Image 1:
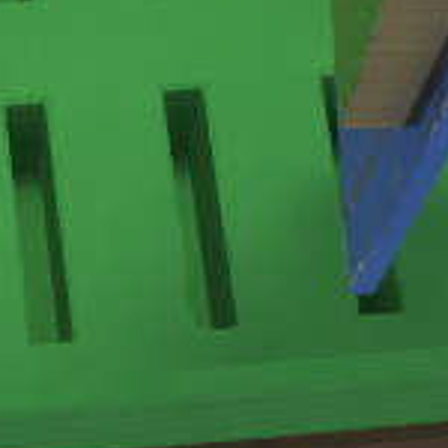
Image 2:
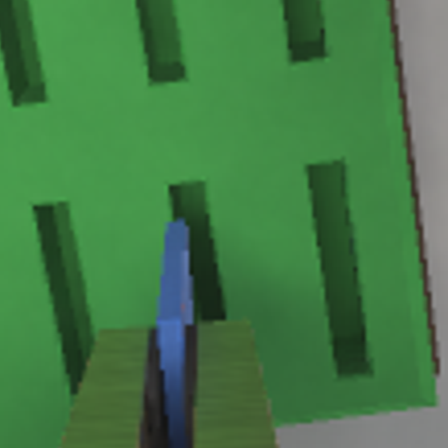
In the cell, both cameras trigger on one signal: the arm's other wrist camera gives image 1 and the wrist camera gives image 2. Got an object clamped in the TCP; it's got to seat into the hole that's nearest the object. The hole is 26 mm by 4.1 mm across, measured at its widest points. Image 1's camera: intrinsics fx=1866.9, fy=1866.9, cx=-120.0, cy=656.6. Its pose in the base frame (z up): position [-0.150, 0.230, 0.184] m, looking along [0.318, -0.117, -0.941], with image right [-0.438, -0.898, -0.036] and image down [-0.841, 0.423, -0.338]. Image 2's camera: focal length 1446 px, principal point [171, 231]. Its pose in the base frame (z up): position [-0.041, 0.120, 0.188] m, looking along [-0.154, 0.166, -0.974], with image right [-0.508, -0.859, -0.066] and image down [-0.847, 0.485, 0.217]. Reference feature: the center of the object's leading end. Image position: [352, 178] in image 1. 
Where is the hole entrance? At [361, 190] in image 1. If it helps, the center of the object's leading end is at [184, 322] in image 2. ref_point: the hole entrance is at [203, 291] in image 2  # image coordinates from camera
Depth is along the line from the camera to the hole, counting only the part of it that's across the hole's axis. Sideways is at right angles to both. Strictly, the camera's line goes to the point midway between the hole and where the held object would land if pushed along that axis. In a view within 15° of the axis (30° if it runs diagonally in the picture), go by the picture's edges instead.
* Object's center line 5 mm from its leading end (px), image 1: [365, 150]
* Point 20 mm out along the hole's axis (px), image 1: [411, 74]
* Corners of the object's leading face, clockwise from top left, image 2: [166, 221], [185, 219], [202, 420], [183, 421]
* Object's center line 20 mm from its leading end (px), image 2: [181, 392]
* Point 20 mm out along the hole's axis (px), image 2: [197, 356]
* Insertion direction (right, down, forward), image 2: [0.05, -0.29, 0.95]
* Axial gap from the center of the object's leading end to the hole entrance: 5.3 mm
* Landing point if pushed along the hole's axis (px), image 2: [186, 306]
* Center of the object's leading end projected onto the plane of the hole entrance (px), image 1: [340, 206]
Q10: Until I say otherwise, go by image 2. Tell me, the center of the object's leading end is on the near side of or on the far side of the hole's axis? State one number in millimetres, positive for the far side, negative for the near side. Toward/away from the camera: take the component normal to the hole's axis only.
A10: 2.1
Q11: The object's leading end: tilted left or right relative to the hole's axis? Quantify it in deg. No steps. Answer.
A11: Left, 2°
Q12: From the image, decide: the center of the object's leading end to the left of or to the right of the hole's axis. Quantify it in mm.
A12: Left, 1.8 mm
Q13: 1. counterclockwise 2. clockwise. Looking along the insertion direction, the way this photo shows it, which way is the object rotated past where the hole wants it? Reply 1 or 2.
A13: 2
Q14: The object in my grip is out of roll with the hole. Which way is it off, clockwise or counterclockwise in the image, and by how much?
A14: Clockwise, by 5°.
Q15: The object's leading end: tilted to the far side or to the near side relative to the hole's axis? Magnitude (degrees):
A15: Far side, 1°
